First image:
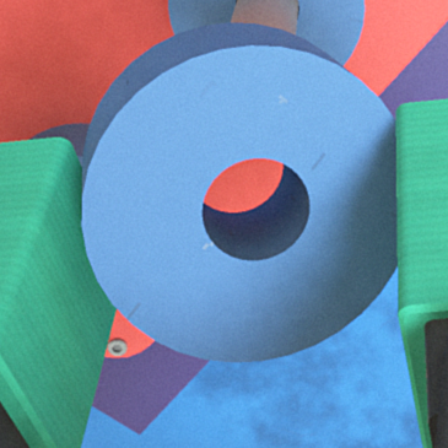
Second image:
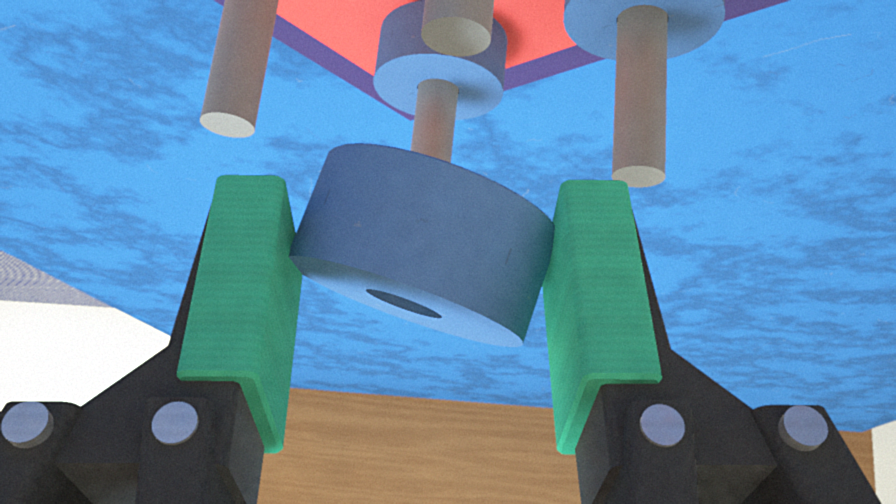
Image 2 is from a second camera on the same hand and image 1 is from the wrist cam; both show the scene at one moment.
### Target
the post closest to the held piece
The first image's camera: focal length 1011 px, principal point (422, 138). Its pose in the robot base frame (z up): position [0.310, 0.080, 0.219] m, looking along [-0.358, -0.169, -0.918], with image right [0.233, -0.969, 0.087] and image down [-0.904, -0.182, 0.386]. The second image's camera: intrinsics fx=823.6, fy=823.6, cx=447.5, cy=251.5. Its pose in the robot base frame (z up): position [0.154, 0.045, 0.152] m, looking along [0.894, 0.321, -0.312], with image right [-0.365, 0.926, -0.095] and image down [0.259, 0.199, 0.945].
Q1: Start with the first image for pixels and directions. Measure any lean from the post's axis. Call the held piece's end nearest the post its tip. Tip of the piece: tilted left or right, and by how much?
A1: Left by 11°
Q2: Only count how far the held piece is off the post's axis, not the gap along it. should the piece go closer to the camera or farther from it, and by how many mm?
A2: closer to the camera, 2 mm
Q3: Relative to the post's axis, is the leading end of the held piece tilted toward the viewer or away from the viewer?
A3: away
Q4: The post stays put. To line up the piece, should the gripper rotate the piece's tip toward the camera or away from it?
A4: Rotate the tip 10° toward the camera.
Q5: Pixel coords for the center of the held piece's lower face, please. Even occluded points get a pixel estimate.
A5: (235, 167)
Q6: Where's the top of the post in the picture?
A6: (253, 78)
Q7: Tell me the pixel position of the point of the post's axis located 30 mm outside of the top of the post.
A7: (236, 163)
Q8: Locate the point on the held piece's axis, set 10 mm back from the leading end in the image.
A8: (248, 192)
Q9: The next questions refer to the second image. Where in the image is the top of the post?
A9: (455, 37)
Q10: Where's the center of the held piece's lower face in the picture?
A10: (442, 198)
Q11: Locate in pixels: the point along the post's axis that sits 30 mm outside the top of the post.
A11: (436, 216)
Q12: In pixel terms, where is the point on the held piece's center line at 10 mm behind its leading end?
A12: (418, 262)
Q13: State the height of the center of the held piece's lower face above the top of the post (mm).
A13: 28
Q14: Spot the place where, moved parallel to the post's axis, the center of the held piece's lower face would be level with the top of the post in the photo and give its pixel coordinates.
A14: (459, 32)
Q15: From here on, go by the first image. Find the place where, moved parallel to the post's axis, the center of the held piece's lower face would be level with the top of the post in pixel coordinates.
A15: (251, 88)
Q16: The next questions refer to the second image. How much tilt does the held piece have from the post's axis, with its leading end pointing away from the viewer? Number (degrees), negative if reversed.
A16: -6
